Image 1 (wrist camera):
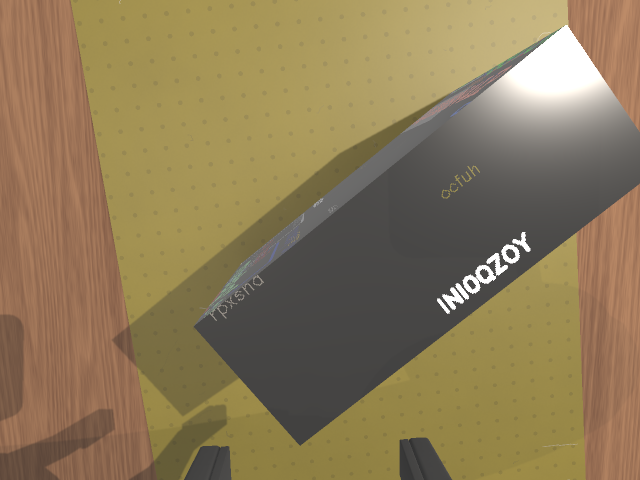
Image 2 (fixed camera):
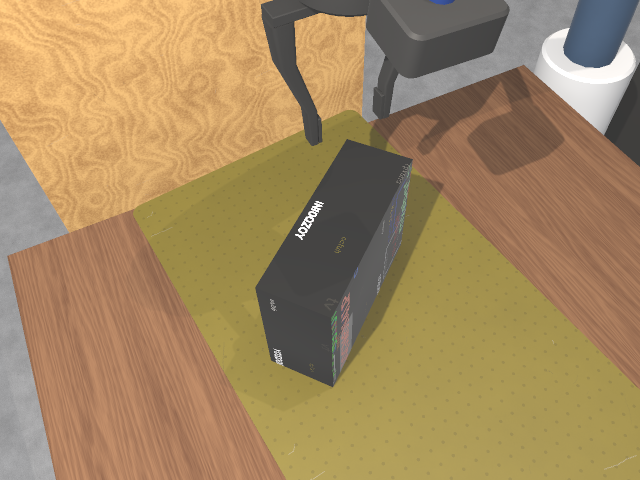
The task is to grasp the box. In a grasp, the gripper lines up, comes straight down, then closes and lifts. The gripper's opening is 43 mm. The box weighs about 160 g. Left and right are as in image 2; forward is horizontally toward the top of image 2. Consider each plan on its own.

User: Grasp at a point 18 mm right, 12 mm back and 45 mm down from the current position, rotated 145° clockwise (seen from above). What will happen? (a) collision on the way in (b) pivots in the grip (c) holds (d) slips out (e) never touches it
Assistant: a

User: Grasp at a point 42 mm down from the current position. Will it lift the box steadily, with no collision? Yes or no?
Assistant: No
